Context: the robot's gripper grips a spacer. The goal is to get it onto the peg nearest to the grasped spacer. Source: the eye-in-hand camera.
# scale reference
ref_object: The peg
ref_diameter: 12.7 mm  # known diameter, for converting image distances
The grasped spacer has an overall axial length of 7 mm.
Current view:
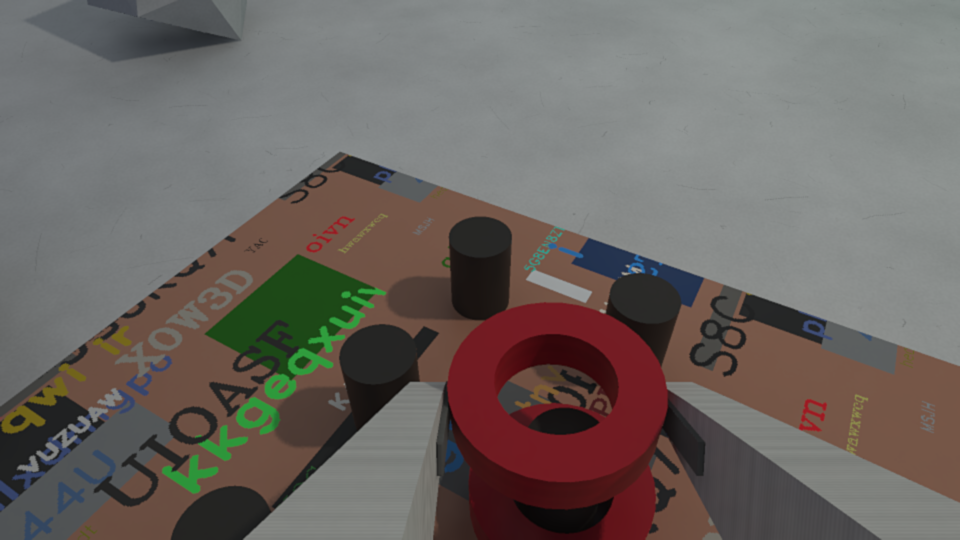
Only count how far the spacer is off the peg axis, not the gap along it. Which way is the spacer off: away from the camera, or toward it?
away

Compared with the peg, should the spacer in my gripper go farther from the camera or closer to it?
It should go closer to the camera.

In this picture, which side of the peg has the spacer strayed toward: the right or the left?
It has strayed toward the left.

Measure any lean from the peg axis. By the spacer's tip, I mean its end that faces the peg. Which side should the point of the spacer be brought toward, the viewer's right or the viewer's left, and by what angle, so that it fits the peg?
The viewer's left, 2°
